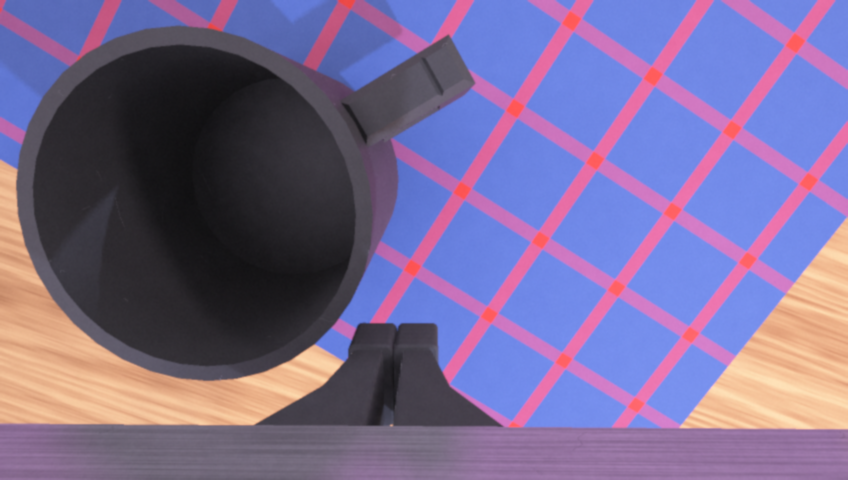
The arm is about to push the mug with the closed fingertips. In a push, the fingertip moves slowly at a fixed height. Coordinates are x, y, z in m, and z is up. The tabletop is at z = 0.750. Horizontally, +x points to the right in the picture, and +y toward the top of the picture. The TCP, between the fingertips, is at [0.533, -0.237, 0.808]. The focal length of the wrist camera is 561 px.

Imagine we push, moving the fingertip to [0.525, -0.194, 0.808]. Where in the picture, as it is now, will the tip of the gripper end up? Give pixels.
[366, 199]

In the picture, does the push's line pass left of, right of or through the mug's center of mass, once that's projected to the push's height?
Right of it

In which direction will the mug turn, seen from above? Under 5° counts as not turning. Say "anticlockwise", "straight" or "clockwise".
anticlockwise

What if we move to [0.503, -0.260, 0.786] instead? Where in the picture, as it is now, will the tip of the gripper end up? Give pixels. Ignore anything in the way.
[308, 398]
